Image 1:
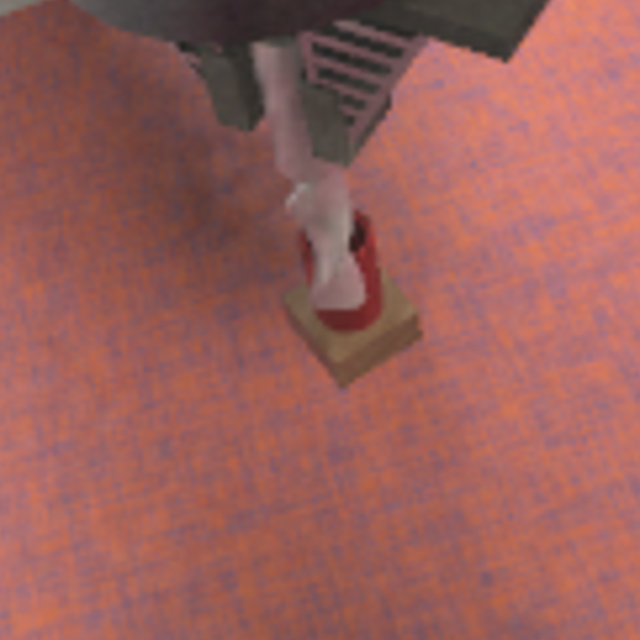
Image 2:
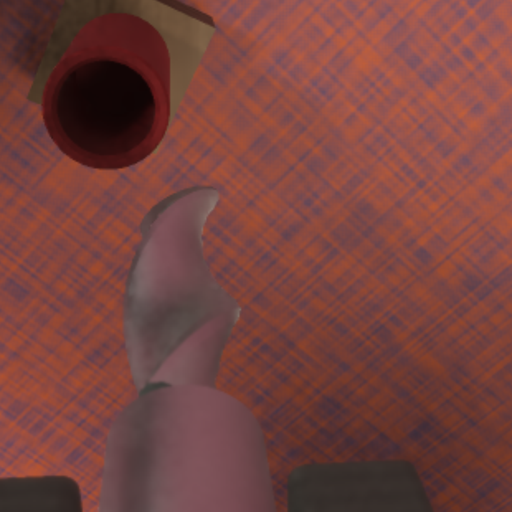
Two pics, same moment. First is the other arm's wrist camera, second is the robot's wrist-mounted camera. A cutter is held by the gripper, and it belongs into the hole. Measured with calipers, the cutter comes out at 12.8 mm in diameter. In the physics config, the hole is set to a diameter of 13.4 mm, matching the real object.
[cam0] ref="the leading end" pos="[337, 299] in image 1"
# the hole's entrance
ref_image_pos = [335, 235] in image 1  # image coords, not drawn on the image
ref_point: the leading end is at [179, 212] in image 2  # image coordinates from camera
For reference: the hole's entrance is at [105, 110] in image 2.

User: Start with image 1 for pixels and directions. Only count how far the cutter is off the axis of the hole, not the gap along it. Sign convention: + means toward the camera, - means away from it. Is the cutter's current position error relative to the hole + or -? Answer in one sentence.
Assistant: The error is +.
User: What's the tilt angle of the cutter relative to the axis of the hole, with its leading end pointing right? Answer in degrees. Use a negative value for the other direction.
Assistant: 0
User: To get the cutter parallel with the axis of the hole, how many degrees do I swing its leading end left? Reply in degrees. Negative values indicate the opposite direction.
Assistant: 0
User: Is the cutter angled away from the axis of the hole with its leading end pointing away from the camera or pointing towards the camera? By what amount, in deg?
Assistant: 0 degrees
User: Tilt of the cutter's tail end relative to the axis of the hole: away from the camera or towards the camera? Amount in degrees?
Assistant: 0 degrees
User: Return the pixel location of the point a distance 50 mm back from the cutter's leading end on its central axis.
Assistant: [308, 152]
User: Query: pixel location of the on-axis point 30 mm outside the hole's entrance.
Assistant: [319, 151]
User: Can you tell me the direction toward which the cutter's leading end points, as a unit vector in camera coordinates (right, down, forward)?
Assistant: [0.00, 0.47, 0.88]
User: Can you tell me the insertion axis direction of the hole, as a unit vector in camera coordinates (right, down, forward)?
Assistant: [0.01, 0.46, 0.89]
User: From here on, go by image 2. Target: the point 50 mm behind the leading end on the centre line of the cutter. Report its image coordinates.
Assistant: [185, 461]
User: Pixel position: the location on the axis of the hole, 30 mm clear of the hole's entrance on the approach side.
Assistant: [80, 196]
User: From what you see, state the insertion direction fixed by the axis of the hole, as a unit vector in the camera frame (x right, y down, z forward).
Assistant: [-0.01, -0.38, 0.92]
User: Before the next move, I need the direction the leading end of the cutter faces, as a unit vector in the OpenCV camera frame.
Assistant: [-0.02, -0.37, 0.93]
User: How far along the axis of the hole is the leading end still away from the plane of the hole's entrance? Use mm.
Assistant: 0 mm
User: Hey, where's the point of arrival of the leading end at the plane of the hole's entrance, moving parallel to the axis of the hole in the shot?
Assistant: [178, 211]
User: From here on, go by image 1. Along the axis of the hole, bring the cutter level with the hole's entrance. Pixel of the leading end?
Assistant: [337, 299]
